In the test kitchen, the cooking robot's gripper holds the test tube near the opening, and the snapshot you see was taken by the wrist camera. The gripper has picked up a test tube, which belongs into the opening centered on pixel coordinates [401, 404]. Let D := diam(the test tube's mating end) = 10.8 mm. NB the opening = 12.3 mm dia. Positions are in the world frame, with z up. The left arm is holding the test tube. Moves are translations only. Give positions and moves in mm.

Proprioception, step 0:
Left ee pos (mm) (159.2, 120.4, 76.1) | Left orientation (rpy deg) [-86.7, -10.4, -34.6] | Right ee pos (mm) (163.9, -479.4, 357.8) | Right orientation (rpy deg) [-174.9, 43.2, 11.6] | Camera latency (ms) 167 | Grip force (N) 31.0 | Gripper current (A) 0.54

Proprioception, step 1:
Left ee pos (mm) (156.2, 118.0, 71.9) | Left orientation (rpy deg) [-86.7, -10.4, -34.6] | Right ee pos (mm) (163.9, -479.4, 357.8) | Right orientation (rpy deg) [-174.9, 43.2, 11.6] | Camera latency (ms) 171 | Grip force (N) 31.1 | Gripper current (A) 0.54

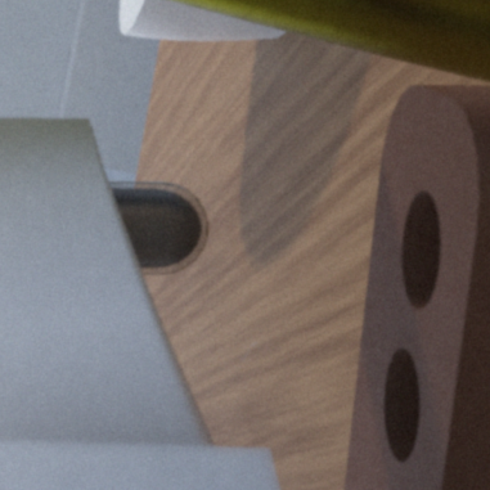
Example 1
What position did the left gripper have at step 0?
(159.2, 120.4, 76.1)
